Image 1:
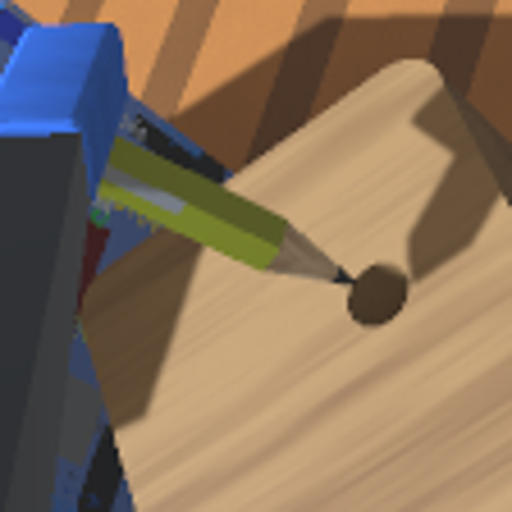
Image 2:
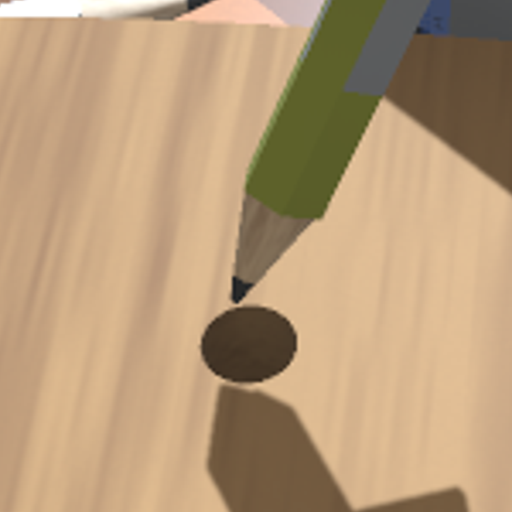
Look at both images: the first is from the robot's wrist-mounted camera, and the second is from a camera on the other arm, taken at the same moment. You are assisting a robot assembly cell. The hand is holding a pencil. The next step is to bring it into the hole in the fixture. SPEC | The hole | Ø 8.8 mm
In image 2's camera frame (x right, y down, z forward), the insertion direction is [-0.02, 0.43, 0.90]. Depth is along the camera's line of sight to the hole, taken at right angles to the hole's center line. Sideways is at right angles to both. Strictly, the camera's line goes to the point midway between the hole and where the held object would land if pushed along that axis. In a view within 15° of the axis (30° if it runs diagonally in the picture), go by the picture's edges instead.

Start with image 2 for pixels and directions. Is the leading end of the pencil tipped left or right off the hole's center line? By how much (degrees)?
26.0° left
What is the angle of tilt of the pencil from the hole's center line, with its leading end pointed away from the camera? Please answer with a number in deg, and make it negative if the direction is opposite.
-17.4
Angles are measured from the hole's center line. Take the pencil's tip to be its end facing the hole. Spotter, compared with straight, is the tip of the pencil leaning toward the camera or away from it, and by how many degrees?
Toward the camera, 17.4°
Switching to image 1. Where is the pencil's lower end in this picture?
(353, 283)
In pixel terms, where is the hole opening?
(378, 294)
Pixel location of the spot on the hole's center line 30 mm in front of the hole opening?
(242, 193)
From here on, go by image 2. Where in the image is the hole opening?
(248, 344)
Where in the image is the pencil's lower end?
(234, 300)
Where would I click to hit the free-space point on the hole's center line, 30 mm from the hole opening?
(225, 117)
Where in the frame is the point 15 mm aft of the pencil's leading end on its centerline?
(299, 162)
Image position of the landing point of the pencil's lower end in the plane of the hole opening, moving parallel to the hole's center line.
(239, 340)
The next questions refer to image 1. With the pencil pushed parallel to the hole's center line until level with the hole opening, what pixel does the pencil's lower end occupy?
(378, 301)
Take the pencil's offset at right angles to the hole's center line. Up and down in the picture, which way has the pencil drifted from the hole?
Down
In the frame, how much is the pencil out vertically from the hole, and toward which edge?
0.7 mm, toward the bottom edge
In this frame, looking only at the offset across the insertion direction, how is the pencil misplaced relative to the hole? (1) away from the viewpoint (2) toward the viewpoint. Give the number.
2
